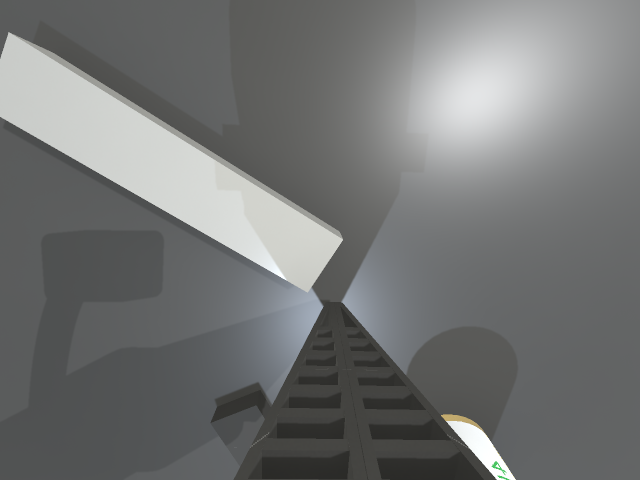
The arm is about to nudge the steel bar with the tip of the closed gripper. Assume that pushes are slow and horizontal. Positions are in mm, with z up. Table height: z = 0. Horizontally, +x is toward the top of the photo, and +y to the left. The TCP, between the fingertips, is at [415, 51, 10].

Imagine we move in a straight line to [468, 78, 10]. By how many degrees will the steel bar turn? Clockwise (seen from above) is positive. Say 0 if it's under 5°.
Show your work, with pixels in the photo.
The push goes from [333, 313] to [282, 221].
In the photo, it goes mostly up.
The center of mass is at [186, 178].
The push's line passes right of the center of mass.
Pushing up, right of the center of mass, turns it counterclockwise.
Answer: -11

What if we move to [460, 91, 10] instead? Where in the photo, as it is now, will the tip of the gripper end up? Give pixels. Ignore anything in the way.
[258, 236]
